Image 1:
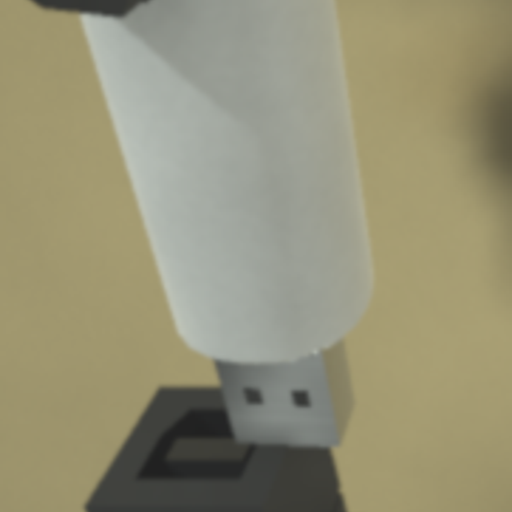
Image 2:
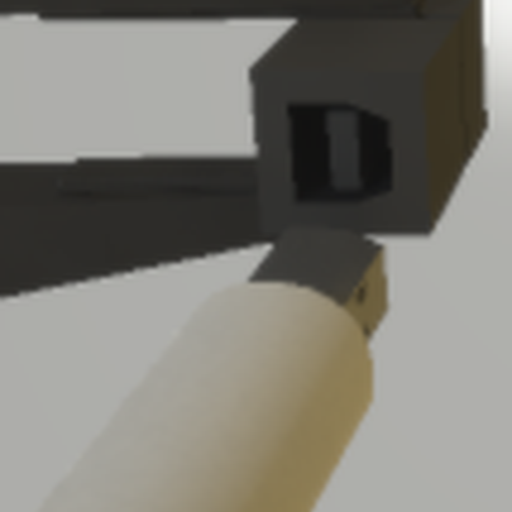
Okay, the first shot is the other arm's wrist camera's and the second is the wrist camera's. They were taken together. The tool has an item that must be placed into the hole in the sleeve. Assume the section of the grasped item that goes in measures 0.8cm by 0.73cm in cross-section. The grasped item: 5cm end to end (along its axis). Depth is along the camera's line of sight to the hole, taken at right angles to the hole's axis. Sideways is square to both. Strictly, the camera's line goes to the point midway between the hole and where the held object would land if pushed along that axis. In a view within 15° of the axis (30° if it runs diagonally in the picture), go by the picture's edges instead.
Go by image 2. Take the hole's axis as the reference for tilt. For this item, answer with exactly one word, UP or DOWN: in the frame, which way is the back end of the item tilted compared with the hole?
DOWN
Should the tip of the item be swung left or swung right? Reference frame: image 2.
It should be swung left.
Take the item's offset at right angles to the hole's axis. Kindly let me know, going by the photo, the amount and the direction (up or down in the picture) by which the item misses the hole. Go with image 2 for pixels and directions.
Down, 8.5 mm
